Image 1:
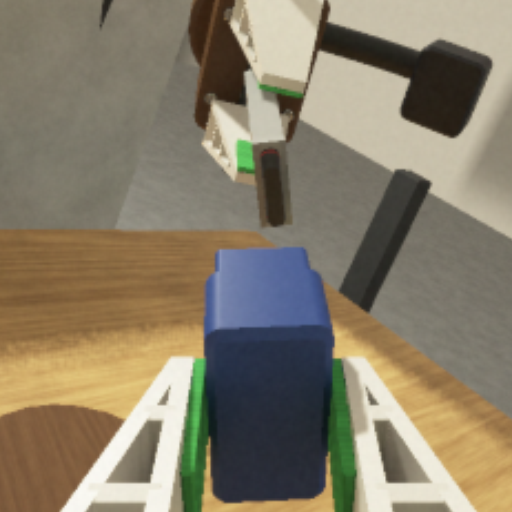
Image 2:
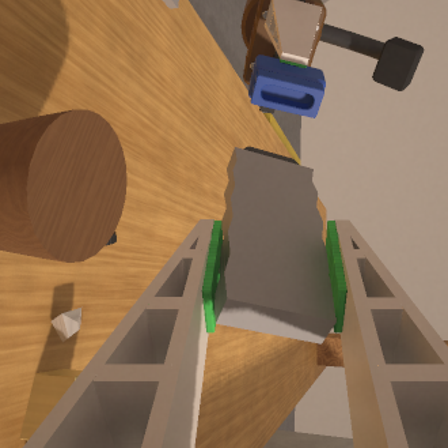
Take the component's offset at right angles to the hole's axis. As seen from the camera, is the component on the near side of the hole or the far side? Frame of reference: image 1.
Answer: far
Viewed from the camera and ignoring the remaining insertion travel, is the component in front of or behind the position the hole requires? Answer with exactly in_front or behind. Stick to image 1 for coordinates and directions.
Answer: behind
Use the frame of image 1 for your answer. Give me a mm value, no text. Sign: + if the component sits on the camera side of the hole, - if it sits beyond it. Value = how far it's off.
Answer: -10.3
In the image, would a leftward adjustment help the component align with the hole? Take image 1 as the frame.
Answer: Yes
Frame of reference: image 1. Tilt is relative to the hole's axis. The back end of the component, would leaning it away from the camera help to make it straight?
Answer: Yes
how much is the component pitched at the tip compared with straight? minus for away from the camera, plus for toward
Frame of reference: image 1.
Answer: -2°
